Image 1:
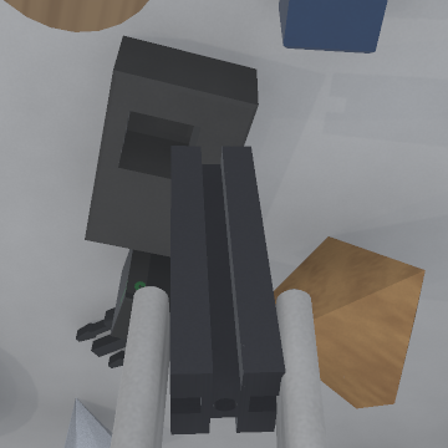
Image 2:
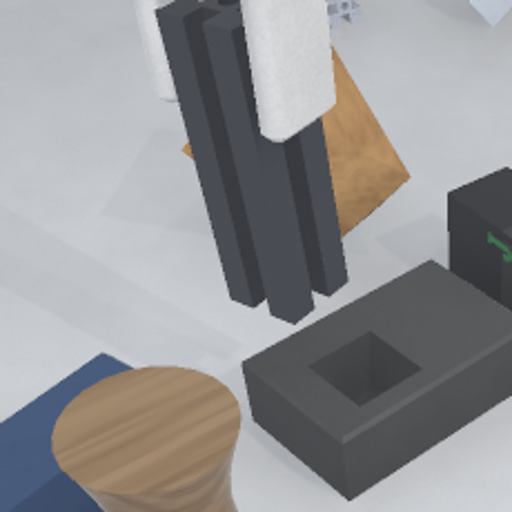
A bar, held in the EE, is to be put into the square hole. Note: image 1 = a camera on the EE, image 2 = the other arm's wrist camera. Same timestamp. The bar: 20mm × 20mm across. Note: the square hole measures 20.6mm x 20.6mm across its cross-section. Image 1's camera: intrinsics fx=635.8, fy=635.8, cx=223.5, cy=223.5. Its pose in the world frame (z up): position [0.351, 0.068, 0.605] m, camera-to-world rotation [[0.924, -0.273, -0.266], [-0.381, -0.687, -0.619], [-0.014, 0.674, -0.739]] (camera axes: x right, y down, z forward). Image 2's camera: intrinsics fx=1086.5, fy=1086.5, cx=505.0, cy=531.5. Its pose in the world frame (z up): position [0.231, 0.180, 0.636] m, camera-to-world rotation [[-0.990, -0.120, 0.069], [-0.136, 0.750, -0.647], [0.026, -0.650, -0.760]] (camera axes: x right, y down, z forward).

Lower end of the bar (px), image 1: (210, 177)
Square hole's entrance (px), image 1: (158, 148)
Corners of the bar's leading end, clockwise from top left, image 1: (171, 145), (251, 146), (245, 206), (171, 206)
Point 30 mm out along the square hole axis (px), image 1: (148, 216)
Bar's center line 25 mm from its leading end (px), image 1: (214, 244)
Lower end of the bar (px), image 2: (290, 290)
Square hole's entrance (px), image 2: (365, 367)
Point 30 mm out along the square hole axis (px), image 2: (355, 268)
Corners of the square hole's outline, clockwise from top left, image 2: (307, 366), (370, 330), (422, 369), (359, 407)
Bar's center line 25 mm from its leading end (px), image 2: (269, 196)
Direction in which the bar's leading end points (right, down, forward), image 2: [0.03, 0.68, 0.73]
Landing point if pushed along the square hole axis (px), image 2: (300, 359)
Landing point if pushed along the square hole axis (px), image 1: (212, 131)

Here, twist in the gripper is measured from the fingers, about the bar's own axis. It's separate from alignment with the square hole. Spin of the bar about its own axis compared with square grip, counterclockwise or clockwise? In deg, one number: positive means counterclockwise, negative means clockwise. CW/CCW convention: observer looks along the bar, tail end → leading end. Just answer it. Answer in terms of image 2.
-2

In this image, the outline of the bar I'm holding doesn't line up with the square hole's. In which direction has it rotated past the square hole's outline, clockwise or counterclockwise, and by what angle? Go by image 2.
Counterclockwise, 12°.

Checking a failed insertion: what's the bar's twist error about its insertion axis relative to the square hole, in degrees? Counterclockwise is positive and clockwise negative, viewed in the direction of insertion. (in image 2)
12°

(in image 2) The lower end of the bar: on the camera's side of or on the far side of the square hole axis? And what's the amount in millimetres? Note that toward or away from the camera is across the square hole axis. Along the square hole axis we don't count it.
5.7 mm to the far side

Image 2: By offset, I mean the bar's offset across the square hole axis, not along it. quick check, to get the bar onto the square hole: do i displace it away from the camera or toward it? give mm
toward the camera, 5.7 mm

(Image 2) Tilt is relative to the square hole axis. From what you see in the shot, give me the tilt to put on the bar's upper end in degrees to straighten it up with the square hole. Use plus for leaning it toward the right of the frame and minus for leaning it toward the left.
3°

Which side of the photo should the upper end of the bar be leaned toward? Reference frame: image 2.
The right.

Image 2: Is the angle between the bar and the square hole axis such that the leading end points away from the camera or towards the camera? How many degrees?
3° towards

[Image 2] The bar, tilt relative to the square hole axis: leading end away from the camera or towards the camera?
Towards
